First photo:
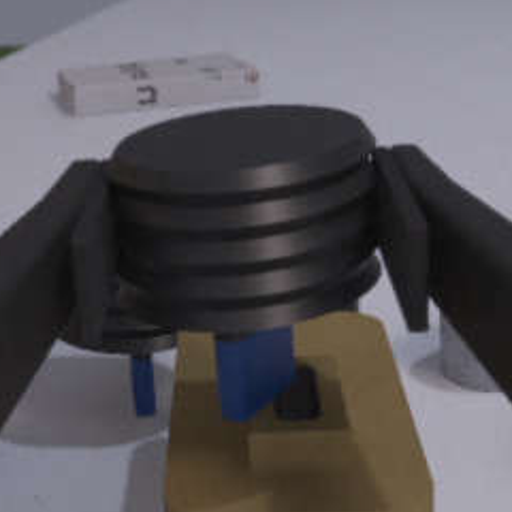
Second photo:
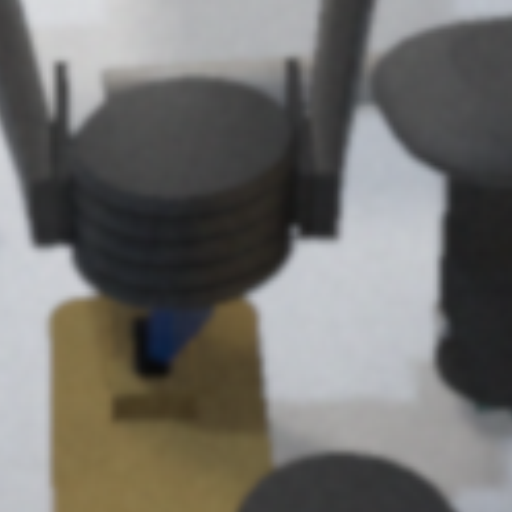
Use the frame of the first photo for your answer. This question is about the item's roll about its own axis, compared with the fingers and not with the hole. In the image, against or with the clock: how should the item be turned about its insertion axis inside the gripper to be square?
against the clock
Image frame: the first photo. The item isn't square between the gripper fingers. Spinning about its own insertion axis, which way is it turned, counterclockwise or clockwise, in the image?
clockwise
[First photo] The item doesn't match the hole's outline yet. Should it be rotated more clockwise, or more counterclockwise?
It should be rotated more counterclockwise.
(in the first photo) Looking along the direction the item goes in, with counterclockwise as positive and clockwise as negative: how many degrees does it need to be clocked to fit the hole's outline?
30°
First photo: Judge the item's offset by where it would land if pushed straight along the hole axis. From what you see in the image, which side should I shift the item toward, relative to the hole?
The right
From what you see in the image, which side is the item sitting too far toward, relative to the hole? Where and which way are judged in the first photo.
The left
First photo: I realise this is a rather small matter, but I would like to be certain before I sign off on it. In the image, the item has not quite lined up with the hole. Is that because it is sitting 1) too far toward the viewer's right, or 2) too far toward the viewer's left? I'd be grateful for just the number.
2
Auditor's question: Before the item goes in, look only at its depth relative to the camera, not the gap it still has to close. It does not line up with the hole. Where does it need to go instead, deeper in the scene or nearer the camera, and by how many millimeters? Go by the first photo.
Deeper in the scene, 3 mm
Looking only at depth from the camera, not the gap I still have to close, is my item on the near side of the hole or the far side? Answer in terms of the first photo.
It's on the near side.
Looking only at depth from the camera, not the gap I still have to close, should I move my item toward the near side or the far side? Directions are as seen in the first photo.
Toward the far side.
